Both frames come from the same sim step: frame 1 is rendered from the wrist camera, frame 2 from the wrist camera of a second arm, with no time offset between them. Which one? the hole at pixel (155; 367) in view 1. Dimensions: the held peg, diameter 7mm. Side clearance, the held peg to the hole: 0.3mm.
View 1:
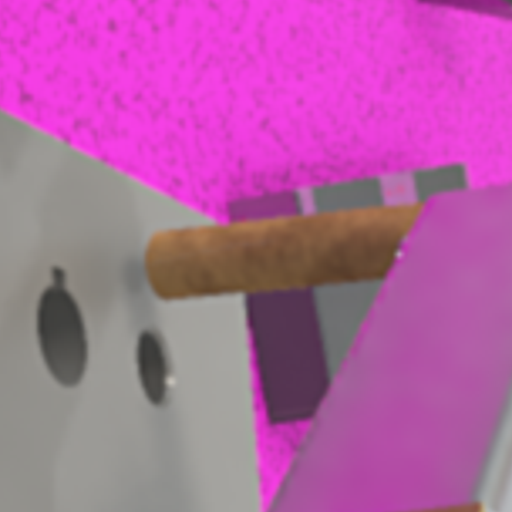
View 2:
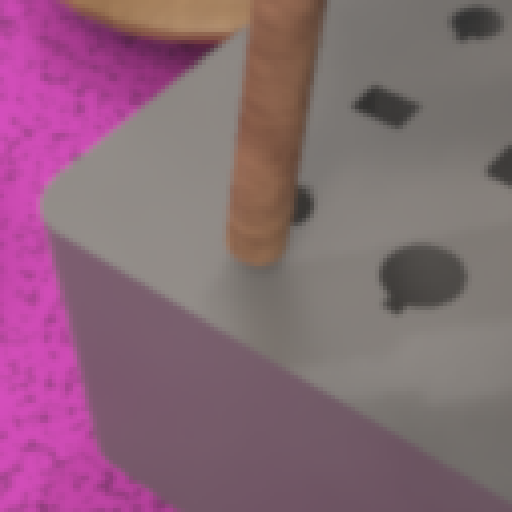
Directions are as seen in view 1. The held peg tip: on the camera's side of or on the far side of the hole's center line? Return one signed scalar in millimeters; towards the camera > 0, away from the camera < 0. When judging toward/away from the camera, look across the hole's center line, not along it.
+1.5
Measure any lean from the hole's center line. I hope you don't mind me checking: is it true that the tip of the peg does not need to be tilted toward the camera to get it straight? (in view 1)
No
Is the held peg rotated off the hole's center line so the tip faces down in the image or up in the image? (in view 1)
up
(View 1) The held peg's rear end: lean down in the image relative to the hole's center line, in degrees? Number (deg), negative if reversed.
+3.5
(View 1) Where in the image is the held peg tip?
(164, 265)
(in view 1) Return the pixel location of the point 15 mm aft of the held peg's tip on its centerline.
(298, 251)
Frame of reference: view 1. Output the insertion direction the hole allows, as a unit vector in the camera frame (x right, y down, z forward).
[-0.97, 0.16, 0.19]
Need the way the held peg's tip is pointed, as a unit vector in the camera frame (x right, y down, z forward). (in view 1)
[-0.94, 0.09, 0.32]
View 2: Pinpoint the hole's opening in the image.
(282, 202)
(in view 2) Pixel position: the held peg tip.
(256, 242)
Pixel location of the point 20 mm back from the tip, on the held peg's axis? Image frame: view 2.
(275, 104)
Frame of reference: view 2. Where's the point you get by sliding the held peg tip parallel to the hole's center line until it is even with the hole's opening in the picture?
(257, 262)
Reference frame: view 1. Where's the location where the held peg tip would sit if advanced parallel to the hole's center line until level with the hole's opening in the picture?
(133, 271)
